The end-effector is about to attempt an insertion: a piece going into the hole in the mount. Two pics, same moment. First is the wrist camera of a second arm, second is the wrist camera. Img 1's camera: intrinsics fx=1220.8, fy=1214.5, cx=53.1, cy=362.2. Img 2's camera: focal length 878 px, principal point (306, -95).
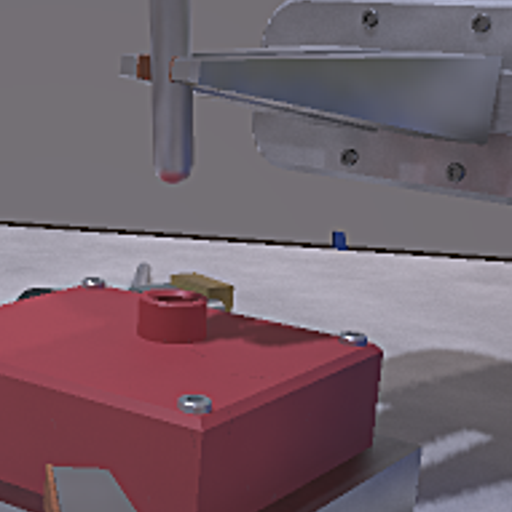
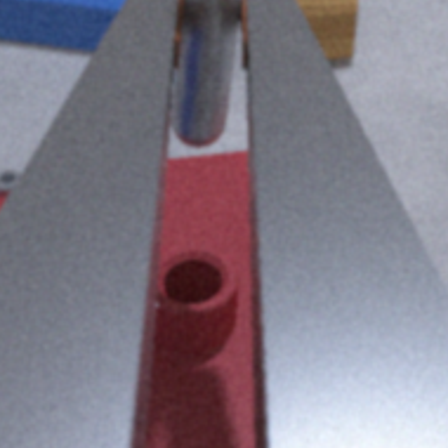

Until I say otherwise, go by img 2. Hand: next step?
Swing the piece's upper end 5 degrees to the left and 2 degrees nearer to the camera, pivoting on its leading end. Shift the piece 2 mm nearer to the camera. Then slide it straight in.
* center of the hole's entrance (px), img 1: (173, 296)
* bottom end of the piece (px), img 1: (174, 183)
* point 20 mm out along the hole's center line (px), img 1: (179, 211)
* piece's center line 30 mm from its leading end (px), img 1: (171, 46)
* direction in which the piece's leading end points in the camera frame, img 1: [0.05, 0.97, 0.25]
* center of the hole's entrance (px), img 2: (193, 276)
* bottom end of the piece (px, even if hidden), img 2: (196, 142)
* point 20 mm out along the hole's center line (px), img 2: (195, 184)
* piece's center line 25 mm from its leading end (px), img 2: (212, 8)
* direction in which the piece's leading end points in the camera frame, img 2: [-0.14, 0.94, 0.32]
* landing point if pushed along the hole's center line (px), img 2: (193, 266)
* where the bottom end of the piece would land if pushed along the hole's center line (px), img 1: (166, 297)
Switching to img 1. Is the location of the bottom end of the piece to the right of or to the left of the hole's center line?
left
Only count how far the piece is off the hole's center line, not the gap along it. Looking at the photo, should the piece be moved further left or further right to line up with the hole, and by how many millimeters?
Further right, 2 mm
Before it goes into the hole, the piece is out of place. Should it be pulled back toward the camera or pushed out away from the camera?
Pushed out
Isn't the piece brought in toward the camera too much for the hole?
Yes
